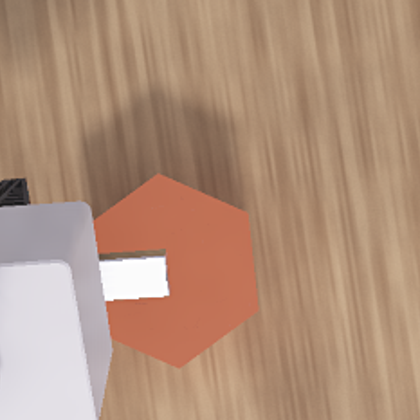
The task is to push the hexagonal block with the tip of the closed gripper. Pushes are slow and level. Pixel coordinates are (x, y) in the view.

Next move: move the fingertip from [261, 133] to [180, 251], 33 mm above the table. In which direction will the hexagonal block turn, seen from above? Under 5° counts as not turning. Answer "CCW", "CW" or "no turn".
no turn
